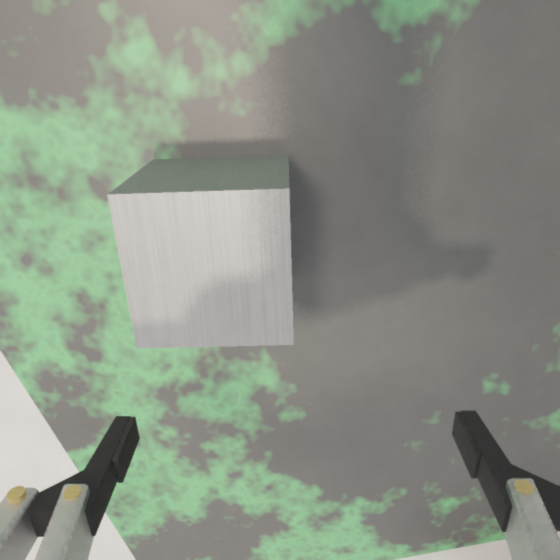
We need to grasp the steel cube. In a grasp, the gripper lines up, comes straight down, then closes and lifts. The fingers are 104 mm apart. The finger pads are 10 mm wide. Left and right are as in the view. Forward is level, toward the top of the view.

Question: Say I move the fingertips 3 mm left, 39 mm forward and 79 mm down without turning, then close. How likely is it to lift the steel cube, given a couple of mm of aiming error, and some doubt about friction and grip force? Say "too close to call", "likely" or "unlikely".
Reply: unlikely

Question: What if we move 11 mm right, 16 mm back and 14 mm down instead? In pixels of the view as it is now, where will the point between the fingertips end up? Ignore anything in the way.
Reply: (323, 432)

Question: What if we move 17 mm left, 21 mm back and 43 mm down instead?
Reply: (252, 394)

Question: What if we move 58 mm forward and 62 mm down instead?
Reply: (293, 202)

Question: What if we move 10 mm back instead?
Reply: (294, 447)

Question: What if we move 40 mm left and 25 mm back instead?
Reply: (179, 479)

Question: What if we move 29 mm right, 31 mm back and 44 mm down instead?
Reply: (358, 411)

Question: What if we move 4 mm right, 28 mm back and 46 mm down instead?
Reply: (302, 400)
